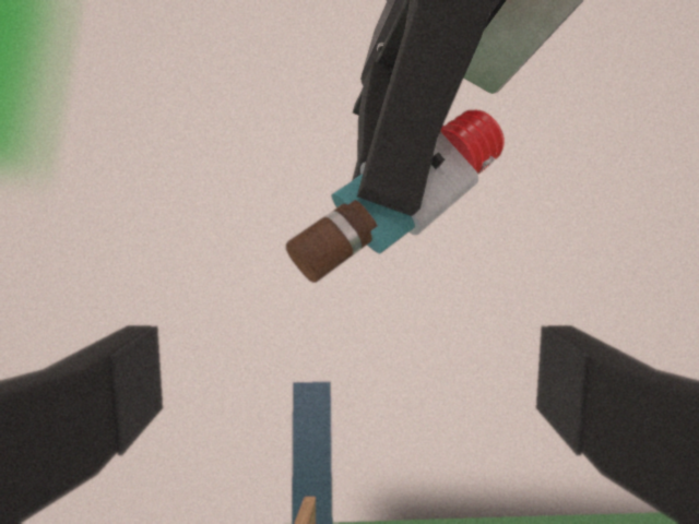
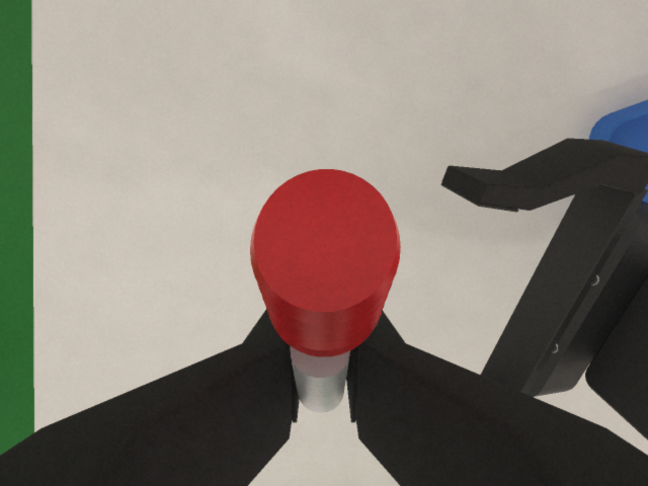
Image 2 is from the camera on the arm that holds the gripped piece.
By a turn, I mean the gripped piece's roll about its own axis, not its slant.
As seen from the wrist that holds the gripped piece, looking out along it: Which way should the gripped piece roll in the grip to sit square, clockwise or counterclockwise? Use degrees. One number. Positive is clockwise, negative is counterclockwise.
-4.6
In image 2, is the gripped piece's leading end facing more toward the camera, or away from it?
Away
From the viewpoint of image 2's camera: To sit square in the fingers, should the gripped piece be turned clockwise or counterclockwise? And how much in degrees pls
Counterclockwise, 4.6°
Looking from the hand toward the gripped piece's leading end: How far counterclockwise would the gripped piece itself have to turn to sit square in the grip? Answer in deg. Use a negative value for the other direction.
4.6
